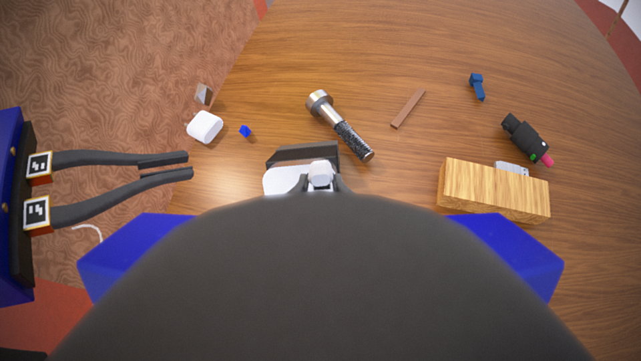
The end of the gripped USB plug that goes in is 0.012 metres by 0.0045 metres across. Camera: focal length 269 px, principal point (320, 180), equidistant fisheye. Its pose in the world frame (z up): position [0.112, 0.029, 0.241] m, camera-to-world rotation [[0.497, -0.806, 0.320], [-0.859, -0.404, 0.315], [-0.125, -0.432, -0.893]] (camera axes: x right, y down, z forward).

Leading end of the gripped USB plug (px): (320, 163)
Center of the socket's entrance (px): (321, 186)
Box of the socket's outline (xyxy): [313, 182, 330, 190]
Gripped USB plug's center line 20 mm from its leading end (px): (320, 170)
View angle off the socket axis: 21°
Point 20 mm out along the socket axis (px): (319, 197)
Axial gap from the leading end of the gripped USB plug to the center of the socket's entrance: 1 mm
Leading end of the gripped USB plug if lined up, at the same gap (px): (321, 187)
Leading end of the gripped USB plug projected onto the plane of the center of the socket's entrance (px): (320, 162)

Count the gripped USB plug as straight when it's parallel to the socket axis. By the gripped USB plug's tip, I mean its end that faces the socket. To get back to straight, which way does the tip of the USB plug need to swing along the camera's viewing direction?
Toward the camera

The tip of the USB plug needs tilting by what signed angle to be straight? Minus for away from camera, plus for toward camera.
+4°

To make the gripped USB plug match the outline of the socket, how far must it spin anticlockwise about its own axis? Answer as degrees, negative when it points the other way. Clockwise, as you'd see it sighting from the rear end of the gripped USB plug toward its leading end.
0

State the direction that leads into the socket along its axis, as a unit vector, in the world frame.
[0.60, 0.37, -0.71]

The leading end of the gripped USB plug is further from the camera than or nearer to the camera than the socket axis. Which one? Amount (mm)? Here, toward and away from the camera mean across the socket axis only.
18 mm nearer

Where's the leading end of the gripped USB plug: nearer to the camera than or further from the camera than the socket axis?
Nearer

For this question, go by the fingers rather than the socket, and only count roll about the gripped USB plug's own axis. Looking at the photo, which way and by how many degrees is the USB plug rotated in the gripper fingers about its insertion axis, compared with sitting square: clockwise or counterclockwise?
counterclockwise, 6°

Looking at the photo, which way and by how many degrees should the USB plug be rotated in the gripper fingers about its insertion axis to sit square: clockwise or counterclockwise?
clockwise, 6°

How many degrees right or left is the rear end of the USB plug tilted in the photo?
3° right.

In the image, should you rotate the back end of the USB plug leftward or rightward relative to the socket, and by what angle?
Leftward, 3°

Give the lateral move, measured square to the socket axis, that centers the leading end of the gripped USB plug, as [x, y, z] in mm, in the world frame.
[-11.6, -5.8, -12.8]
